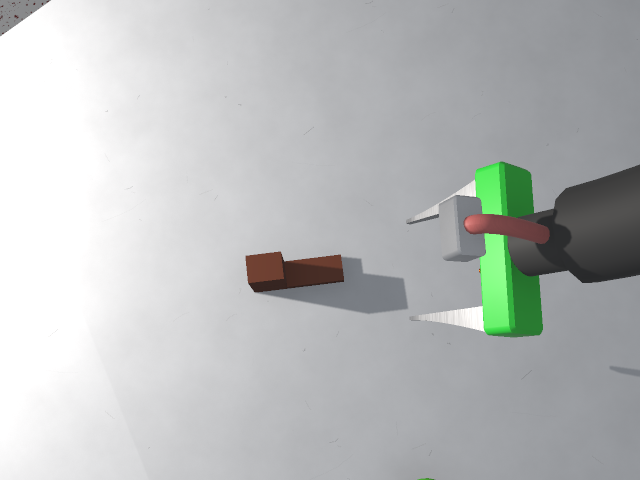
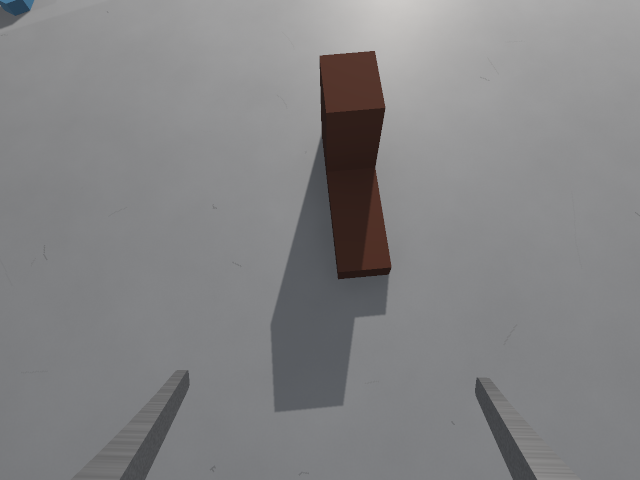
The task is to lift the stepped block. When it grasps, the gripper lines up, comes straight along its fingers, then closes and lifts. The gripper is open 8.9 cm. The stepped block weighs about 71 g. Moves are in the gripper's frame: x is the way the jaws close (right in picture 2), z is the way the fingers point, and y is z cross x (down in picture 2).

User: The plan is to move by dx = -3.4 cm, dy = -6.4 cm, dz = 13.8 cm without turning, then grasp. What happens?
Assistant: A finger hits the stepped block on the way in.

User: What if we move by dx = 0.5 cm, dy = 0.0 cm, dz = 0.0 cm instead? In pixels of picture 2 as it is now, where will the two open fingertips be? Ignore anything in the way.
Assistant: (205, 378) and (493, 385)

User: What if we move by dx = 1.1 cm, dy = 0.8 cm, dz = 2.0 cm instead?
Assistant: (239, 366) and (489, 372)

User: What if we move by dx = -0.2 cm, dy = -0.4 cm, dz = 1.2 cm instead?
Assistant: (194, 347) and (461, 353)

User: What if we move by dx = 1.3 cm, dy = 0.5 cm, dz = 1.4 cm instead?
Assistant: (240, 366) and (500, 372)

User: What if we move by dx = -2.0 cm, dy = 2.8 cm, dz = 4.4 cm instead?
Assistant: (180, 374) and (390, 379)

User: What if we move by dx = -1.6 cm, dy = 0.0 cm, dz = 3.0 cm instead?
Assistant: (173, 331) and (409, 336)

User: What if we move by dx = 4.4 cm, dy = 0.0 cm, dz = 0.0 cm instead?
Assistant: (328, 380) and (621, 387)

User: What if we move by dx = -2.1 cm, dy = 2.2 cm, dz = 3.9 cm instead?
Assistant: (173, 368) and (389, 373)
